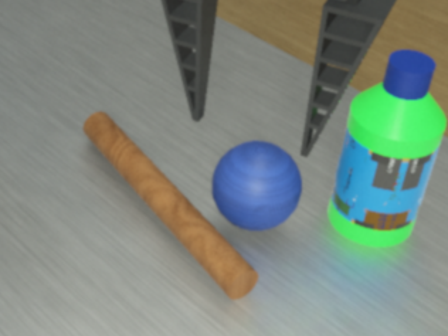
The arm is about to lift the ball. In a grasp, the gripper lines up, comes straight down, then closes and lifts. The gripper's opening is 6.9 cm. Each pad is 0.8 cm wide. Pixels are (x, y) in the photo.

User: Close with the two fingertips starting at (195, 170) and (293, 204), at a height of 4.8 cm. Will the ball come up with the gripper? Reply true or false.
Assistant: false
